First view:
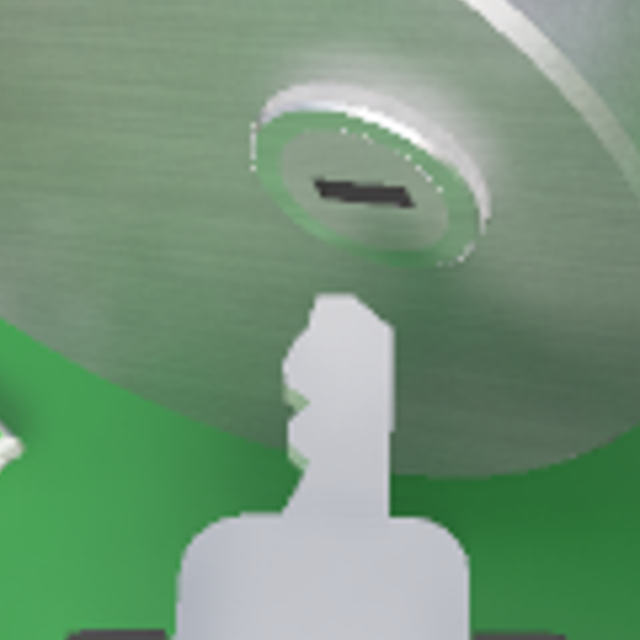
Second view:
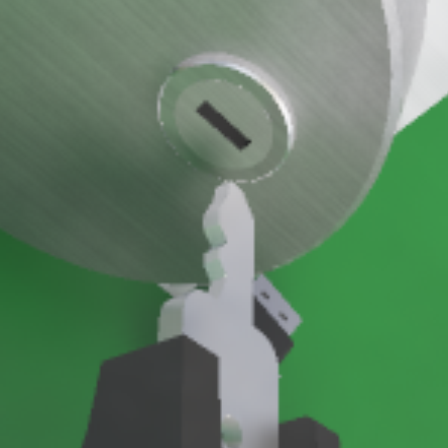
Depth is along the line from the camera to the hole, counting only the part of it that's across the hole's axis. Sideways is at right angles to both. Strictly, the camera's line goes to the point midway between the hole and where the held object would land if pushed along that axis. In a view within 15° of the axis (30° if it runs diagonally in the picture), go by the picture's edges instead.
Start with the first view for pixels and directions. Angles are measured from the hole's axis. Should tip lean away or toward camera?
toward
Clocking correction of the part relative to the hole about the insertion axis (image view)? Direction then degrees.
CCW 19 deg
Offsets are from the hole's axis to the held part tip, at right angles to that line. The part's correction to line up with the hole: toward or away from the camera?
Away
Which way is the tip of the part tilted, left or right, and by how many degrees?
Left, 17 degrees
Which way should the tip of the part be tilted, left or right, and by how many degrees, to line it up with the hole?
Right, 17 degrees
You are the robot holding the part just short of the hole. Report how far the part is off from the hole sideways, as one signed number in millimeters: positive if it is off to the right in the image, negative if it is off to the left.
+2 mm
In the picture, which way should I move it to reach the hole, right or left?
left
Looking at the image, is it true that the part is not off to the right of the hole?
No
